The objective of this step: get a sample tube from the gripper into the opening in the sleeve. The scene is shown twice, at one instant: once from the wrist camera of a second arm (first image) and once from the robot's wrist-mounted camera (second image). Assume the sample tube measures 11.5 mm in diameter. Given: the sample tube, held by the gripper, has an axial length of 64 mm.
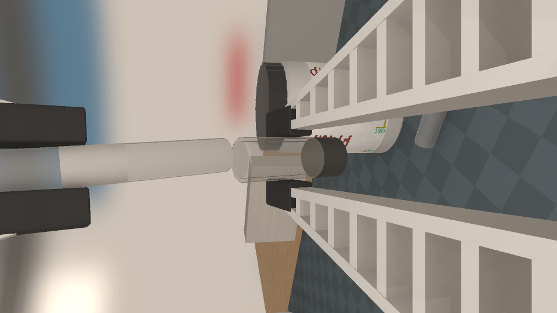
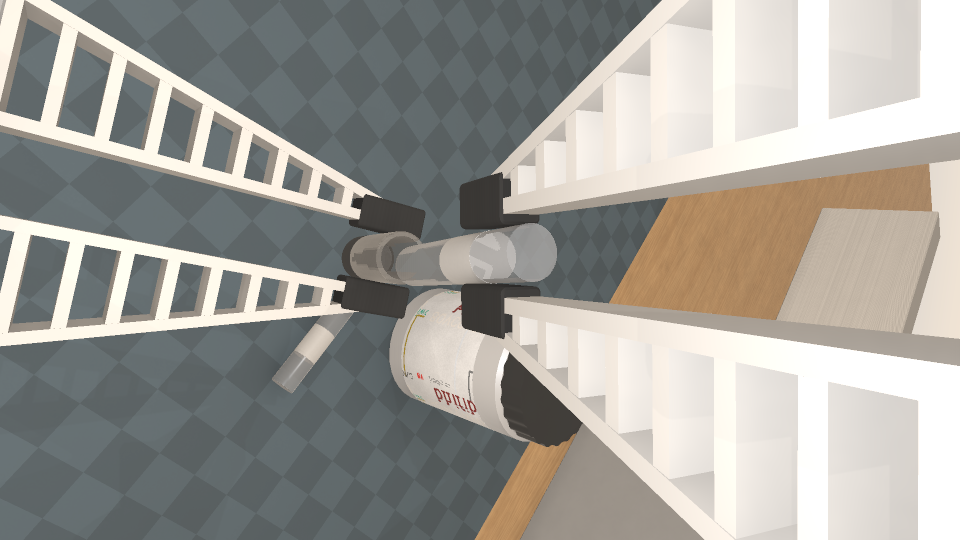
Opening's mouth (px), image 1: (239, 160)
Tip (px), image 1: (226, 154)
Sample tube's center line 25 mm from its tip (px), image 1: (150, 160)
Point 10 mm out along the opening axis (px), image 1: (211, 160)
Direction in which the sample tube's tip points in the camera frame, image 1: [0.85, -0.08, 0.51]
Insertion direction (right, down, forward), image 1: [0.85, -0.03, 0.52]
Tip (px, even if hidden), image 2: (413, 266)
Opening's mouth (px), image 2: (402, 257)
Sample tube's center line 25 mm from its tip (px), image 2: (449, 261)
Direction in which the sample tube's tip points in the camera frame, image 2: [-0.45, 0.03, 0.89]
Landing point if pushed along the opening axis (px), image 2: (409, 265)
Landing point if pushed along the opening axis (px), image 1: (236, 154)

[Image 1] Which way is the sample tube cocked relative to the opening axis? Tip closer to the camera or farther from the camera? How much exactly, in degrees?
0 deg

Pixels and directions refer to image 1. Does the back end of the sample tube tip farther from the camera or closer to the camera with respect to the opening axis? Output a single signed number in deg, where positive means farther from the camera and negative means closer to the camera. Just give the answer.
0

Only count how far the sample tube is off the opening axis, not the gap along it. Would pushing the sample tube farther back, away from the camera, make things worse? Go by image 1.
Yes

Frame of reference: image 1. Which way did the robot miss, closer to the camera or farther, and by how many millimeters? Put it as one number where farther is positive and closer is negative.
+2.5 mm

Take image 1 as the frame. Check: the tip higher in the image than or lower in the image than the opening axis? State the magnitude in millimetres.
1.9 mm higher

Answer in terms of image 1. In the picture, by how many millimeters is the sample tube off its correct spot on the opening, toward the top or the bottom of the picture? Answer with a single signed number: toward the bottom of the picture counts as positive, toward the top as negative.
-1.9 mm
